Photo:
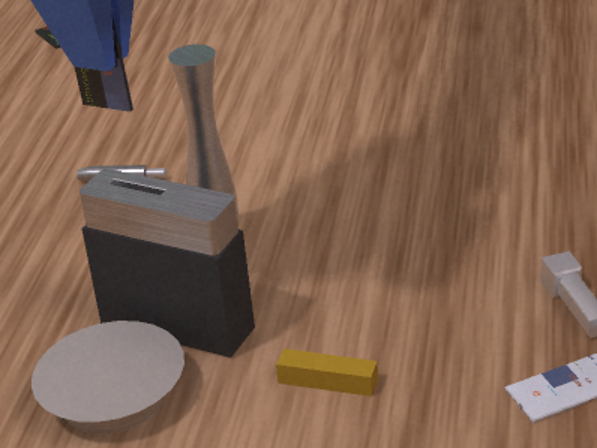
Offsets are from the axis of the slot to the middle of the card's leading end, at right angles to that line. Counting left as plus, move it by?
-6.1 mm

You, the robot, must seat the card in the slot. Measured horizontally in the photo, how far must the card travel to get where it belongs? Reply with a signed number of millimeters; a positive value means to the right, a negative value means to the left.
+6.1 mm

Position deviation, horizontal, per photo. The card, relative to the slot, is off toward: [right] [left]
Left

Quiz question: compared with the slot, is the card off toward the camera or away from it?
Away from it

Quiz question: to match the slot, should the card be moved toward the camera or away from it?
Toward it
